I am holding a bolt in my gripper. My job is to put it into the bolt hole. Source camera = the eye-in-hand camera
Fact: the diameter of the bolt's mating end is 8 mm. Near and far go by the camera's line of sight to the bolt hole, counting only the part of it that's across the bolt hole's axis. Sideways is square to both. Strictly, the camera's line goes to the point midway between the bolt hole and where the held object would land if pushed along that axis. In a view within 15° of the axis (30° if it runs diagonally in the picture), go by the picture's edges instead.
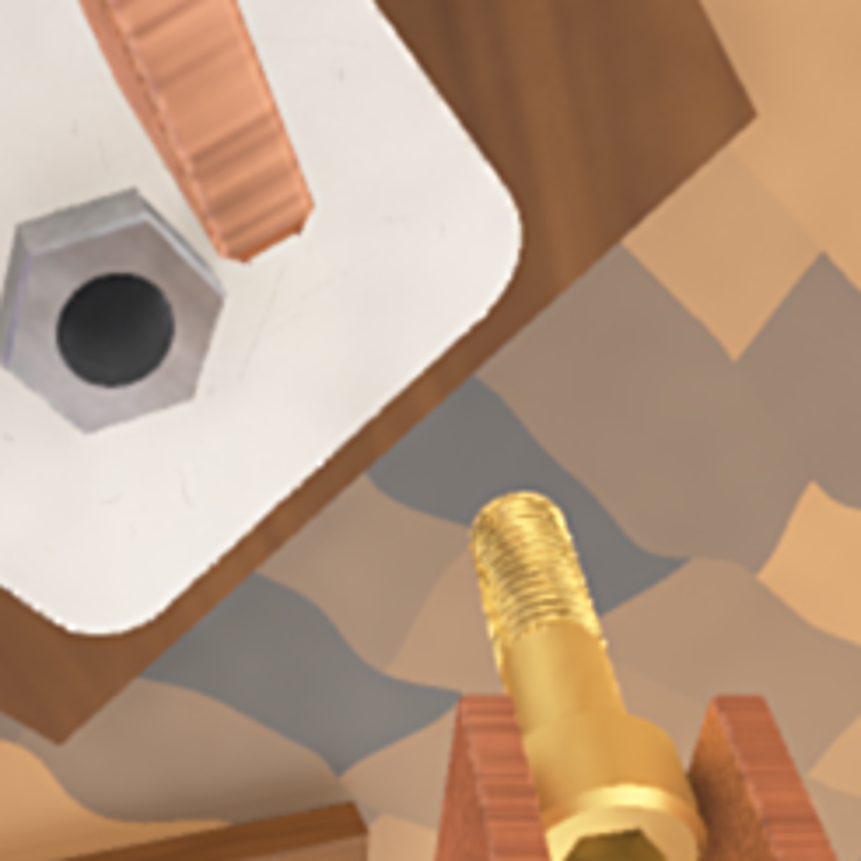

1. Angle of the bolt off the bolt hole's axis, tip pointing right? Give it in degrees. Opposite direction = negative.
12
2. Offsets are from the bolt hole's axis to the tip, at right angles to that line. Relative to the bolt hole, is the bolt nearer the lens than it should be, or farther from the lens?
Farther
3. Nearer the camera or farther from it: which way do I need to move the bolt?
Nearer the camera.
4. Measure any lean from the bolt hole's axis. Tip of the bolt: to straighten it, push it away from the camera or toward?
Toward
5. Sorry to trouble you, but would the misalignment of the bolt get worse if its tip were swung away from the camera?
Yes
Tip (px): (515, 531)
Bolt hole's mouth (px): (116, 331)
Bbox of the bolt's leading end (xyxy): [469, 491, 561, 569]
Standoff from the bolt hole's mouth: 0.0022 m
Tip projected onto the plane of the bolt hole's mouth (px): (504, 517)
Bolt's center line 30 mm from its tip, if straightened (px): (695, 772)
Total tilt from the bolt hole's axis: 16°
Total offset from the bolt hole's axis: 0.0387 m
